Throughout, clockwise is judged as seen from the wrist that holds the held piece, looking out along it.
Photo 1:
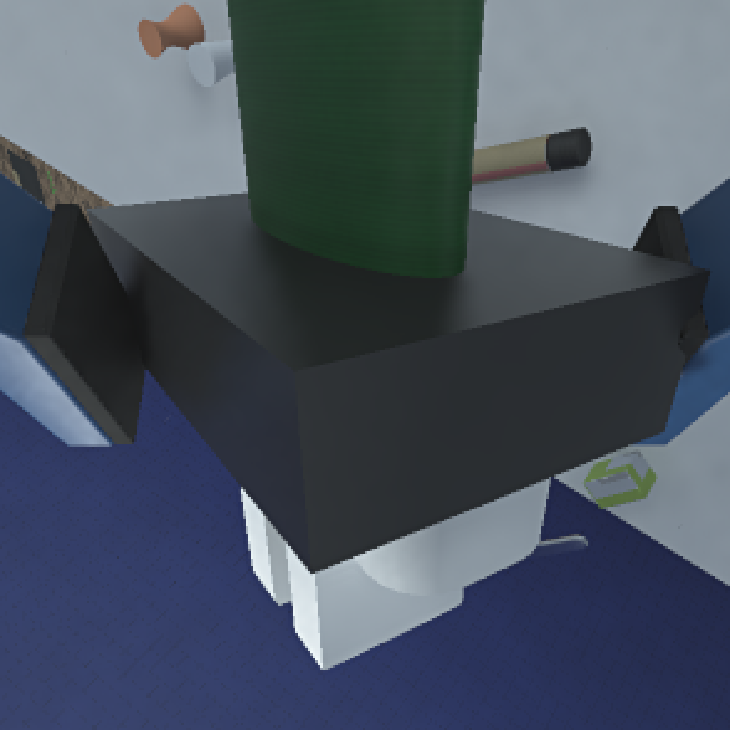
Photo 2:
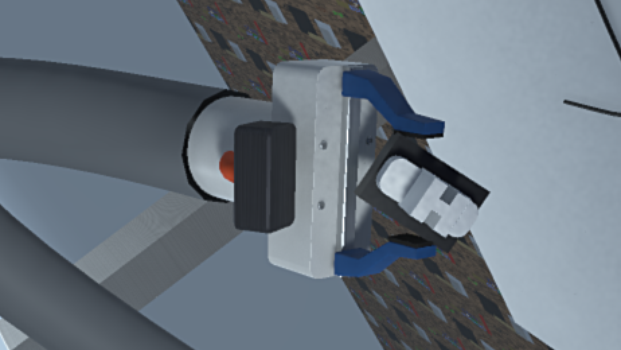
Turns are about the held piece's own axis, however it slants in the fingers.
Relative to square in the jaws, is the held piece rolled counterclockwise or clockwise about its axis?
Counterclockwise
